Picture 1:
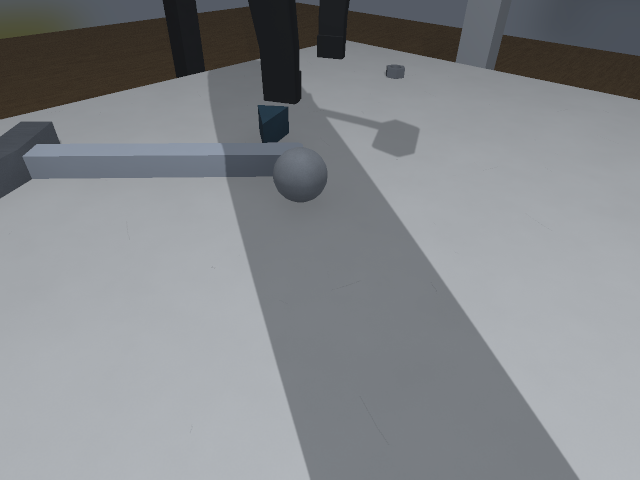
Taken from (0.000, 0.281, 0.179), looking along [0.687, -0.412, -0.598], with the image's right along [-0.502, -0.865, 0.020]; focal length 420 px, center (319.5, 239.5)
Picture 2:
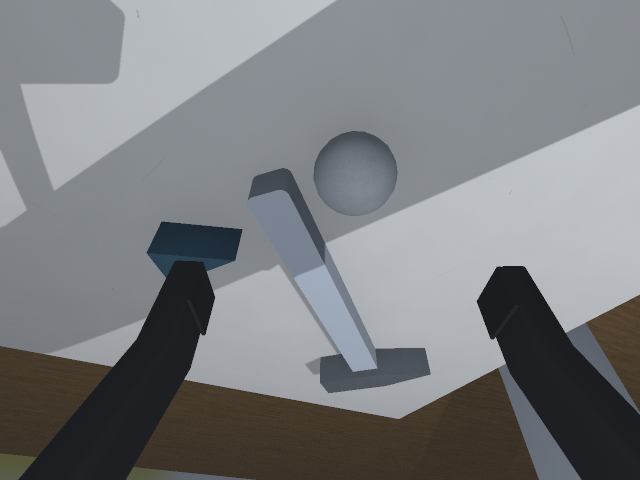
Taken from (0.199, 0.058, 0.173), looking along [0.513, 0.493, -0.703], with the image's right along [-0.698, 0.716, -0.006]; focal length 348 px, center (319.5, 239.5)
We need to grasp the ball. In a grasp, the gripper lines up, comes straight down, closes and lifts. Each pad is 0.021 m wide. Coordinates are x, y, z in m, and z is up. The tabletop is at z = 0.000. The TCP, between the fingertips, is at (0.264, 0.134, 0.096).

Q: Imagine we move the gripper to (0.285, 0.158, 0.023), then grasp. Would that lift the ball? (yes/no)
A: no

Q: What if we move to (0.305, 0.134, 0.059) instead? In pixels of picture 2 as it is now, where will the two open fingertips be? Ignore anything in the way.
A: (182, 257) and (383, 260)

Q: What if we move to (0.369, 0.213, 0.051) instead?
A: (242, 343) and (380, 345)

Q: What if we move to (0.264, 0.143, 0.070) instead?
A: (242, 240) and (475, 244)

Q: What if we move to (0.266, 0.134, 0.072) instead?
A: (220, 236) and (462, 240)

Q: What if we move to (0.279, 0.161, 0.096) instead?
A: (245, 324) and (481, 327)

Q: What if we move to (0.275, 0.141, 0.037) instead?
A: (236, 203) and (432, 207)

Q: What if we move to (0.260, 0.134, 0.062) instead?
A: (233, 211) and (467, 215)

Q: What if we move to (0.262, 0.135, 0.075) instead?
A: (227, 238) and (475, 242)
